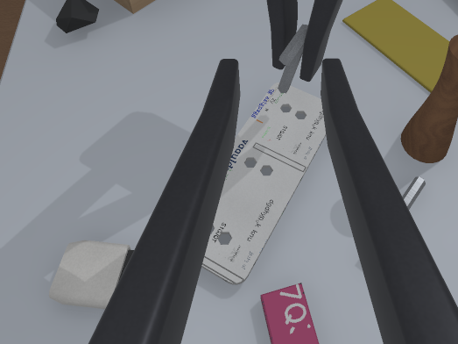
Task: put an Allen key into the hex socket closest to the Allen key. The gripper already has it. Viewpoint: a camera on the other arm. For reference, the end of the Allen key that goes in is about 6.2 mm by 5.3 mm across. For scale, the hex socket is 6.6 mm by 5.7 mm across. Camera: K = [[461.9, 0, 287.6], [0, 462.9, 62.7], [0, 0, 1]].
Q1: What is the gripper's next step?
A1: Tilt the Allen key's back end 9° left and 8° away from the camera, pivoting on its lower end. Move the Allen key 2.3 mm right and 1.0 mm toward the camera. Then guide it straight in.
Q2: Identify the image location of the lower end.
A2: [283, 89]
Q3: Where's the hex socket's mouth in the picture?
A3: [285, 108]
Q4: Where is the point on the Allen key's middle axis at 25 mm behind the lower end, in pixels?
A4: [292, 64]
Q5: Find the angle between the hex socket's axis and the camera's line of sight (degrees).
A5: 36°
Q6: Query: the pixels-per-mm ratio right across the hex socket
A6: 1.8
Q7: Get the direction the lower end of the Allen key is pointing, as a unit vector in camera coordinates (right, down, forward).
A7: [-0.19, 0.53, 0.82]
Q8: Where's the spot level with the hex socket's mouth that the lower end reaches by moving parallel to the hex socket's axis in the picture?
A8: [282, 106]
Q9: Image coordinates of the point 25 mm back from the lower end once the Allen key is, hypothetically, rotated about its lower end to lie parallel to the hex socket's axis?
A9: [285, 58]
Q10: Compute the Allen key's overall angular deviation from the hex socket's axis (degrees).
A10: 12°
